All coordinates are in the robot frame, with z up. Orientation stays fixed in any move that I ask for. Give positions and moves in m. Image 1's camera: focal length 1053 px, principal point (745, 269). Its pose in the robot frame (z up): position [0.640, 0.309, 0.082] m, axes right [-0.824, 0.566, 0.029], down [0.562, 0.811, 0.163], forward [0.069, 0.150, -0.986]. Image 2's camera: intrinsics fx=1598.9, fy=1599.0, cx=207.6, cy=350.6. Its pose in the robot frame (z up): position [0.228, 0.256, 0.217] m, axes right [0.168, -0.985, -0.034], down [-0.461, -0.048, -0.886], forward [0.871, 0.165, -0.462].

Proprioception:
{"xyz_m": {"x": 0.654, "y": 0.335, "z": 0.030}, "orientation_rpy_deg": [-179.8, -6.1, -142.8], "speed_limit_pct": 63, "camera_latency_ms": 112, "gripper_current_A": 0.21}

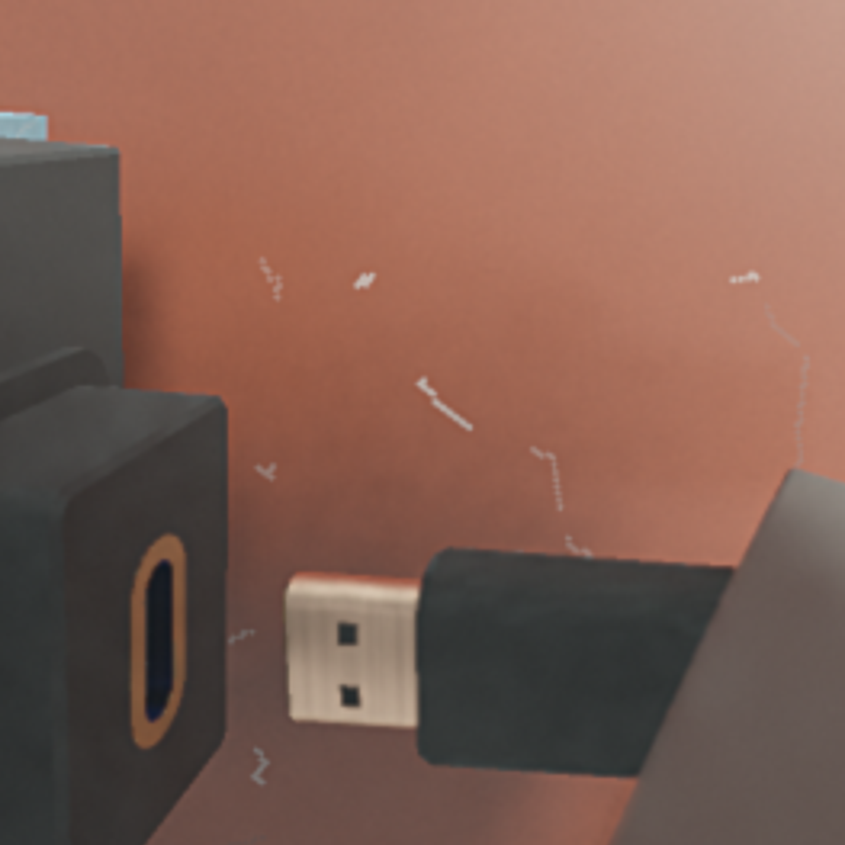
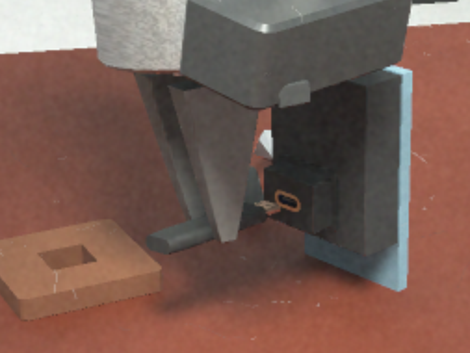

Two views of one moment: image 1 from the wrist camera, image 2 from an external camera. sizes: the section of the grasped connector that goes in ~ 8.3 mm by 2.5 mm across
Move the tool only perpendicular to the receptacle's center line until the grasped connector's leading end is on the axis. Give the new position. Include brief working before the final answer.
Now at {"x": 0.654, "y": 0.335, "z": 0.030}
Move by {"x": 0.000, "y": 0.000, "z": -0.001}
x: 0.654 + 0.000 = 0.654
y: 0.335 + 0.000 = 0.335
z: 0.030 - 0.001 = 0.029
Final answer: {"x": 0.654, "y": 0.335, "z": 0.029}
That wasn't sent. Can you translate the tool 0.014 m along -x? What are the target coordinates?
{"x": 0.640, "y": 0.335, "z": 0.030}
